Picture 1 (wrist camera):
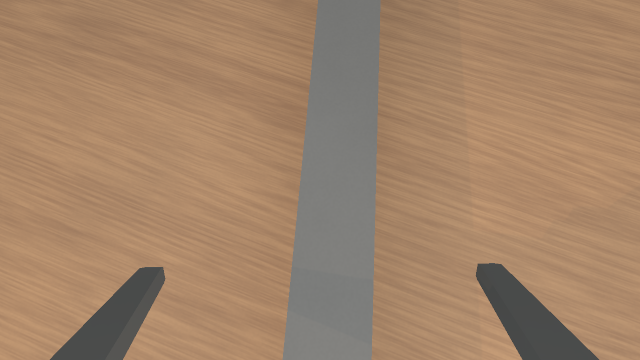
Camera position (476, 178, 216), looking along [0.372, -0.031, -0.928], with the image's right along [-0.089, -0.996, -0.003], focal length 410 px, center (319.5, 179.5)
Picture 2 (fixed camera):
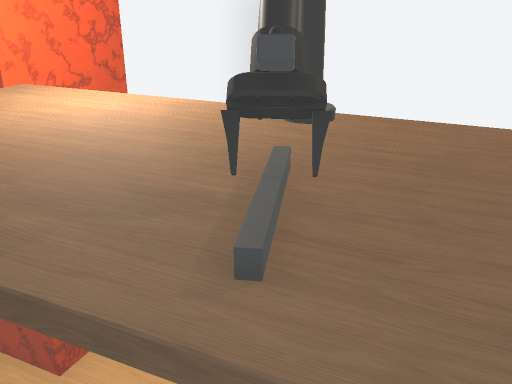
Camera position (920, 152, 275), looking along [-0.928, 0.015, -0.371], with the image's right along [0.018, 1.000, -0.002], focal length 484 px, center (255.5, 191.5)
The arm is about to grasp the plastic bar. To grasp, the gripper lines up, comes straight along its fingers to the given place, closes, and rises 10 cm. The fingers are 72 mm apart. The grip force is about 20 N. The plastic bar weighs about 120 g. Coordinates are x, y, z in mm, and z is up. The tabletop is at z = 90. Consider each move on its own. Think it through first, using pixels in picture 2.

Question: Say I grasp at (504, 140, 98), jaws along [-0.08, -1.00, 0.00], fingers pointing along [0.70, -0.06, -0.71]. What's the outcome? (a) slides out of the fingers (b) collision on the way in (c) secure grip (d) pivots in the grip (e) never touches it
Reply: Open fingertips: (196, 201) and (273, 203)
Their height above the table: 8 mm
Way in: a finger hits the plastic bar at (274, 179).
Answer: b

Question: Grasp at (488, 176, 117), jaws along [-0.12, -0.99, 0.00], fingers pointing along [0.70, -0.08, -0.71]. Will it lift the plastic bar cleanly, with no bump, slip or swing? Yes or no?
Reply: Open fingertips: (235, 176) and (310, 178)
Their height above the table: 27 mm
Way in: clear.
The fingers overlap it by 1 mm from their tips.
They only catch its edge, so the first finger pushes it aside.
Answer: No

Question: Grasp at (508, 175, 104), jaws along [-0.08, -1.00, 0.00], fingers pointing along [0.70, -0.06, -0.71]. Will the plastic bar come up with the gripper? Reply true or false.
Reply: Open fingertips: (234, 197) and (312, 198)
Their height above the table: 14 mm
Way in: clear.
The fingers overlap it by 19 mm from their tips.
Width at the pads: 20 mm
Once gripped, the pads press on it head-on.
Weight: about 120 g
Center of mass: (269, 196)
The pads can hold that.
Answer: true

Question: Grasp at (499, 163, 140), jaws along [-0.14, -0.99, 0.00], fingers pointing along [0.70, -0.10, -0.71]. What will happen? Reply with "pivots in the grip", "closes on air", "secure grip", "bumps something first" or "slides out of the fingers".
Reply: Open fingertips: (220, 156) and (299, 159)
Their height above the table: 50 mm
Way in: clear.
Between the pads: nothing. They close 32 mm to the side of it.
Answer: closes on air

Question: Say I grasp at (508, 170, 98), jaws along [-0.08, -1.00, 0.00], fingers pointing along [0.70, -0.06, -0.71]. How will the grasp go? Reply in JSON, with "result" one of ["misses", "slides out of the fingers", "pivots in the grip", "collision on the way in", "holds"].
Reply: Open fingertips: (229, 203) and (306, 204)
Their height above the table: 8 mm
Way in: clear.
The fingers overlap it by 27 mm from their tips.
Width at the pads: 20 mm
Once gripped, the pads press on it about 5° from head-on.
Weight: about 120 g
Center of mass: (269, 196)
The pads can hold that.
Answer: {"result": "holds"}
